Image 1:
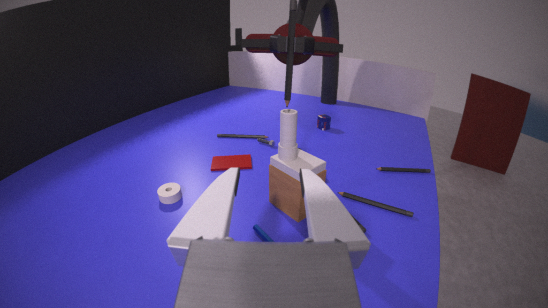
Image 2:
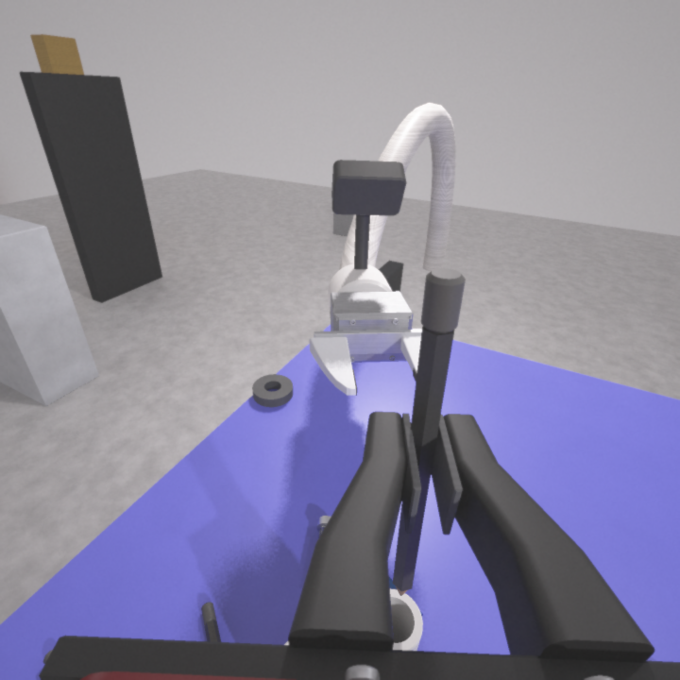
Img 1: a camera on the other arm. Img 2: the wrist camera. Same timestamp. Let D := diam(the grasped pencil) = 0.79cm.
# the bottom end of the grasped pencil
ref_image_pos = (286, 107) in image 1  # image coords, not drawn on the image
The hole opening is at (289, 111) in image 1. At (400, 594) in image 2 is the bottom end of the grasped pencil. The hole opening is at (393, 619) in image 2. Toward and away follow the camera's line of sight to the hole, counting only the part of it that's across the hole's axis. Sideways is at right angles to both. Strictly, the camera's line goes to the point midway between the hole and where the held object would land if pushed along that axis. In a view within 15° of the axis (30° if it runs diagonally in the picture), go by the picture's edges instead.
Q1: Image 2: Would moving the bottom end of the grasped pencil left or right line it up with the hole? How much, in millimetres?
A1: left, 0.6 mm

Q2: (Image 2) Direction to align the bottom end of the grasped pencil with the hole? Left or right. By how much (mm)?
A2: left, 0.6 mm

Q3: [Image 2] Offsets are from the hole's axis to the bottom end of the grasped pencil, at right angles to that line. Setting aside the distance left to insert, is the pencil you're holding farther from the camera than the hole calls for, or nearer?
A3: Farther
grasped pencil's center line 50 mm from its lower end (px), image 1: (289, 65)
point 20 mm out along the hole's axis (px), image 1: (289, 95)
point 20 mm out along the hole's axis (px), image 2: (400, 590)
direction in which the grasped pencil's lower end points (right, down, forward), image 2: [0.01, 0.86, 0.52]
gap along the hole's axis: 6.1 mm
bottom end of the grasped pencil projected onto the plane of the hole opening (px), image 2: (399, 603)
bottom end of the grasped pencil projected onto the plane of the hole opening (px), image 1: (286, 112)

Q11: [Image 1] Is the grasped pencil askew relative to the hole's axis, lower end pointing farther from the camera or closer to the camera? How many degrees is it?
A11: farther, 0.6 deg
